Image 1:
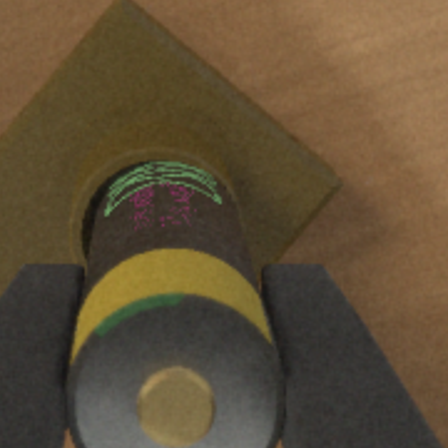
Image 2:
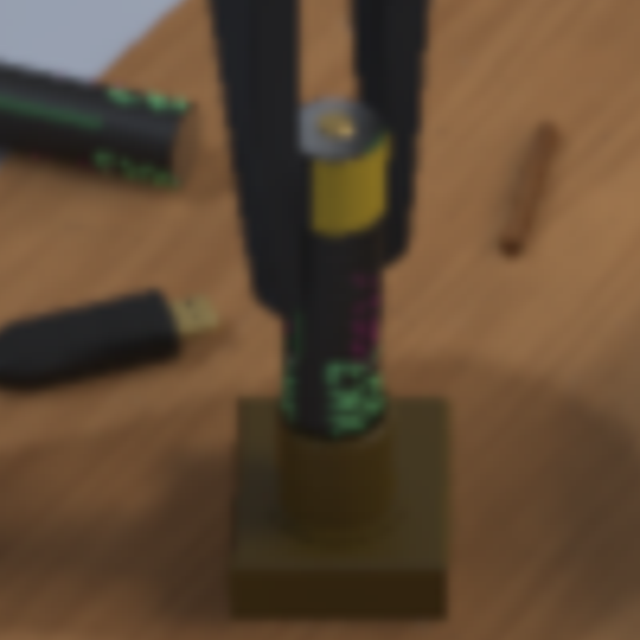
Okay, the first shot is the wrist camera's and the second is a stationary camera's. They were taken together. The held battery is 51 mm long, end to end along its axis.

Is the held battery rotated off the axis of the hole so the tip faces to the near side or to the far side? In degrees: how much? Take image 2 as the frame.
0.0 degrees

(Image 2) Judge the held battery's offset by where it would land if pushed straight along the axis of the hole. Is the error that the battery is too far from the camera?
No

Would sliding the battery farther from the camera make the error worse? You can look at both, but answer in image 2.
No

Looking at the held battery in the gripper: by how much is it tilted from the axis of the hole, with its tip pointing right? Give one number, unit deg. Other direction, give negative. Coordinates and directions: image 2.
-1.3

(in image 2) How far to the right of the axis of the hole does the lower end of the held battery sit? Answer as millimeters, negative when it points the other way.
-0.5
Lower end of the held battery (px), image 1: [167, 233]
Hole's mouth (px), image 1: [156, 234]
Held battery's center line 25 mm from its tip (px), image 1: [170, 301]
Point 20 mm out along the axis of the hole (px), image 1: [161, 289]
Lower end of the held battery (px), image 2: [331, 402]
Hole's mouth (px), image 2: [334, 406]
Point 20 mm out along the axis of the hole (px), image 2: [332, 300]
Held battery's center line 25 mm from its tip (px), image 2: [332, 268]
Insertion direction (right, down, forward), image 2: [0.03, 0.74, 0.67]
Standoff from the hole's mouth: 1.7 mm
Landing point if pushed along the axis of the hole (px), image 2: [331, 411]
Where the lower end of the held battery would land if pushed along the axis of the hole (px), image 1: [166, 229]

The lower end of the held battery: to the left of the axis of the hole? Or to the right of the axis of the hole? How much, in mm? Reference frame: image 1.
1.0 mm right

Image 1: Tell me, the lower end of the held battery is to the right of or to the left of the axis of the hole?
Right
